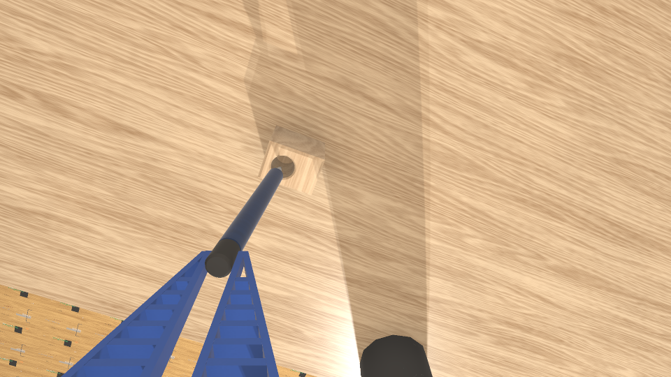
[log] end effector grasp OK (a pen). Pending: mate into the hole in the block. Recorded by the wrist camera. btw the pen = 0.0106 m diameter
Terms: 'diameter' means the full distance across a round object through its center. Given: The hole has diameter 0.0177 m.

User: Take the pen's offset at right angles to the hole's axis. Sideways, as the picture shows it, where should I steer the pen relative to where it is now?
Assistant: Further right

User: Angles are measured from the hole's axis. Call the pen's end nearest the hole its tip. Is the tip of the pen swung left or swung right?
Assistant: It's swung right.

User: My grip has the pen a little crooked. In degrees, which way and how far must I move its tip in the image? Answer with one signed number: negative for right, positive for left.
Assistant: 5°

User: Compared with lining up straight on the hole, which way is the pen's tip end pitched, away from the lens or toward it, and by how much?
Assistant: Away from the lens, 4°

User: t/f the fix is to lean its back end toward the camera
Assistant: false

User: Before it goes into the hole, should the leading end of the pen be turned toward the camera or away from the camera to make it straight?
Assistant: toward
